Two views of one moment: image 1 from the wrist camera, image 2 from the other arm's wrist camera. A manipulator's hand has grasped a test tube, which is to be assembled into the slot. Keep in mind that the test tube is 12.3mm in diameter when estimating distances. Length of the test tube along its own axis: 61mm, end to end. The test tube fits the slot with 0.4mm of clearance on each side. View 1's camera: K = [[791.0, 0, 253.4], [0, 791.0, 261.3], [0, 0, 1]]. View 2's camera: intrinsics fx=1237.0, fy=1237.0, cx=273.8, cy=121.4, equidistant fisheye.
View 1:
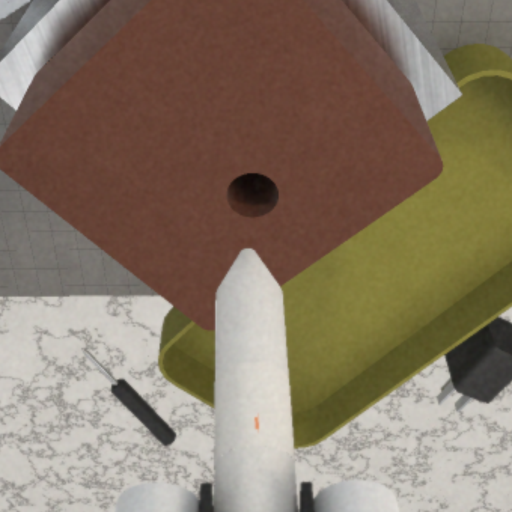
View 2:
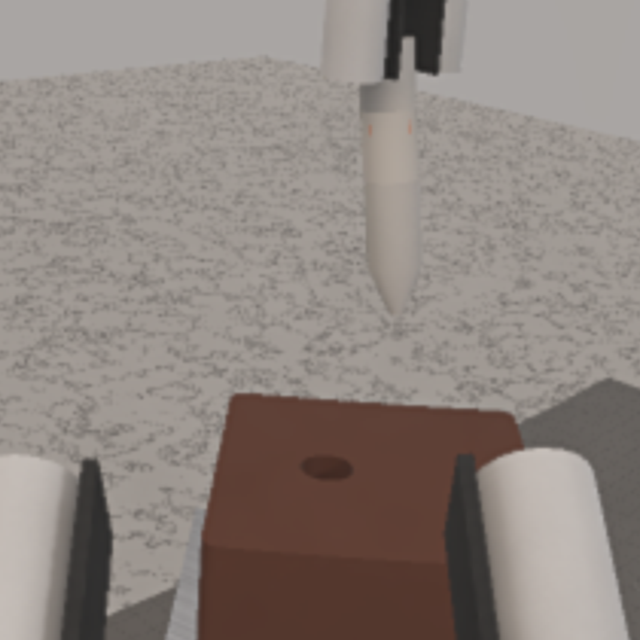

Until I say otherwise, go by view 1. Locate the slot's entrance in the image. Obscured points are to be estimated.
(252,195)

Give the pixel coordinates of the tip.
(247,253)

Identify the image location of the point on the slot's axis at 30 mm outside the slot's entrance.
(253,269)

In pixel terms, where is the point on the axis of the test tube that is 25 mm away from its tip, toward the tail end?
(251,357)

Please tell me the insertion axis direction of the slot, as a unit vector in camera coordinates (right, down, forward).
[-0.01, -0.60, 0.80]

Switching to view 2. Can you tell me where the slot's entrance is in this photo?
(327,467)

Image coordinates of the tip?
(396,314)

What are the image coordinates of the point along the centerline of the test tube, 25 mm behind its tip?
(392,204)

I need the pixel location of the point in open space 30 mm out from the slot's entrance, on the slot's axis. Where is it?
(337,354)

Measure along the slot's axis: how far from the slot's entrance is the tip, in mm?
45 mm

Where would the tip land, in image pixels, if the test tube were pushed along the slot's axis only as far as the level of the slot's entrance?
(377,489)

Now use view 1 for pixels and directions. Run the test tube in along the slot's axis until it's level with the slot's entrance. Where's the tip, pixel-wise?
(247,142)

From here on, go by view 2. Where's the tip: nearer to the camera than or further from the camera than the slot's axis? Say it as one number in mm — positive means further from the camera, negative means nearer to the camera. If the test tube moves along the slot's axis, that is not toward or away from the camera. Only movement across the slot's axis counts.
-9

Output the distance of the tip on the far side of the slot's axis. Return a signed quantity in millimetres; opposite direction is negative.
-9

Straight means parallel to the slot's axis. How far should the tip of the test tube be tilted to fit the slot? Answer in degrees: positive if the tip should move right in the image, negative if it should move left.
-7.4°

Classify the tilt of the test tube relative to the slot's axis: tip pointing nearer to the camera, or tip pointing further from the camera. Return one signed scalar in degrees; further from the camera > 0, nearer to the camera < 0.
-4.5

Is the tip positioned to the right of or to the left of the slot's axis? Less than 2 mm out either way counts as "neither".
Right

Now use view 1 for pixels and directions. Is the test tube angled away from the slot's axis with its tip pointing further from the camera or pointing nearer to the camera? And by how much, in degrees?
8.5° nearer

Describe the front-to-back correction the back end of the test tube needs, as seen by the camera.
Leaning toward the camera
